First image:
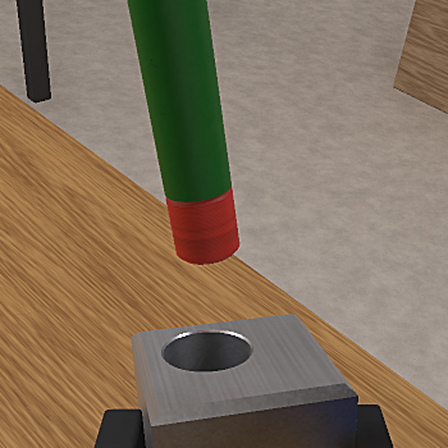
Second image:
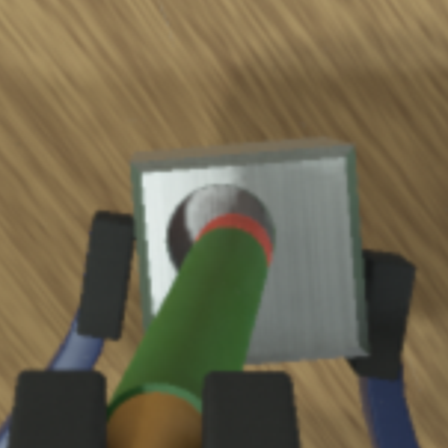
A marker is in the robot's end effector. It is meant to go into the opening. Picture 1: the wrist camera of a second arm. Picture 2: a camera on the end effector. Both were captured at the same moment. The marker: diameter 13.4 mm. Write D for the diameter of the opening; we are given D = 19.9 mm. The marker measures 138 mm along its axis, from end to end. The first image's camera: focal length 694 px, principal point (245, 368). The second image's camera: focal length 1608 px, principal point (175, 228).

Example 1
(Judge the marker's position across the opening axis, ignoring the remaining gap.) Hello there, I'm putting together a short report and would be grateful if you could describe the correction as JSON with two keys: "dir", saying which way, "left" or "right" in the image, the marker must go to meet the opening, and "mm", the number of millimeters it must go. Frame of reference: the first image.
{"dir": "left", "mm": 1}
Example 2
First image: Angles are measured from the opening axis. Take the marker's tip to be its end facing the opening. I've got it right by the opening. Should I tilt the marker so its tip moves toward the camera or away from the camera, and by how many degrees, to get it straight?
Tip toward the camera, 6°
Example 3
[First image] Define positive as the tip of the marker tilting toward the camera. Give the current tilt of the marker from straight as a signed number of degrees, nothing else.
-6
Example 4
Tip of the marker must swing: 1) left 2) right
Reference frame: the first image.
1
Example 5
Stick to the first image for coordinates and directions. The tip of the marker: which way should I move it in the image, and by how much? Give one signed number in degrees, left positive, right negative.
6°
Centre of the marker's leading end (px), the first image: (208, 252)
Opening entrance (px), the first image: (207, 349)
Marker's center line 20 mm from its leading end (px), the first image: (193, 157)
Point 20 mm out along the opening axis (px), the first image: (203, 265)
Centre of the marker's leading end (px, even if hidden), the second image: (233, 251)
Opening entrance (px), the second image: (220, 239)
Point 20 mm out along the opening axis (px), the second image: (225, 249)
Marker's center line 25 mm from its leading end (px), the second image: (222, 280)
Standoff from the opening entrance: 23 mm
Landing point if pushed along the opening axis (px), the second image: (227, 239)
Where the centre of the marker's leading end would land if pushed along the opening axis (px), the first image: (213, 349)
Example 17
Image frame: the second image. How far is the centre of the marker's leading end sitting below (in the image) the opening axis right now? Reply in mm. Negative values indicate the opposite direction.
0
